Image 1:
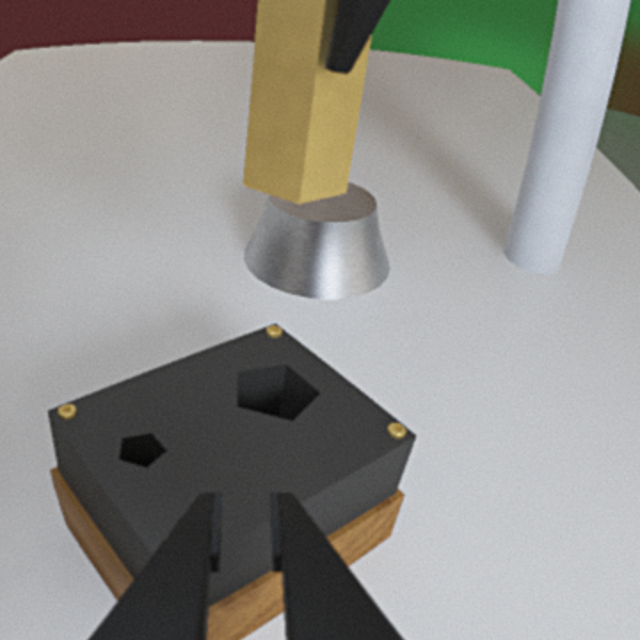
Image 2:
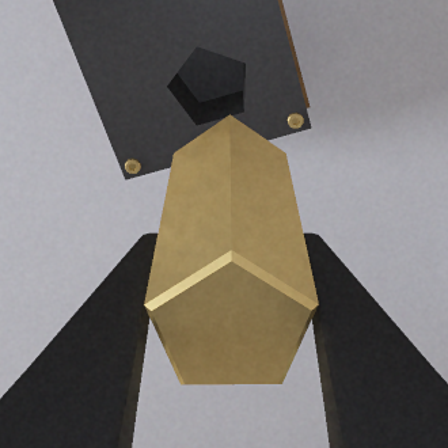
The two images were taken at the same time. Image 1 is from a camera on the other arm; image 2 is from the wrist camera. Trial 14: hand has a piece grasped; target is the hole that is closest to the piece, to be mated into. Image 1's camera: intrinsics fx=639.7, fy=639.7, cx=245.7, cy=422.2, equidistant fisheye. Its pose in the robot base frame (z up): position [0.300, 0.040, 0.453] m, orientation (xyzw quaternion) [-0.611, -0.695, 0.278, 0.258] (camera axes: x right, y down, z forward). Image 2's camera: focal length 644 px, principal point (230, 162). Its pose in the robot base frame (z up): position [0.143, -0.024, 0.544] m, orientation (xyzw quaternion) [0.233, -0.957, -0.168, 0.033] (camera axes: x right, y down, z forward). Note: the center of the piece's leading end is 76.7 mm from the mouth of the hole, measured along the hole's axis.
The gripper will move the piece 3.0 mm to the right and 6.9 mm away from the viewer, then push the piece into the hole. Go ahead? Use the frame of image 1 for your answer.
No. That move goes the wrong way. Roll the piece 17 degrees anticlockwise, as seen from its rear end. Move the piece 3.0 mm to the right and 6.9 mm toward the viewer. Then push it straight in.
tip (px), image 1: (293, 185)
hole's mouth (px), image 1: (275, 390)
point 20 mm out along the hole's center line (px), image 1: (281, 346)
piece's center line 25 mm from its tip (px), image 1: (302, 108)
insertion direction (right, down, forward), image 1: [-0.08, 0.73, 0.68]
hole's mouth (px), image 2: (210, 87)
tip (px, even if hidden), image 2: (229, 168)
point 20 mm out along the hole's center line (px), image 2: (208, 103)
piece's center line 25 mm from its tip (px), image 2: (230, 209)
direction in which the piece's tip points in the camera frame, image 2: [-0.01, -0.40, 0.92]
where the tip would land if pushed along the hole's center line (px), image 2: (229, 88)
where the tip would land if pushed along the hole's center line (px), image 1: (268, 377)
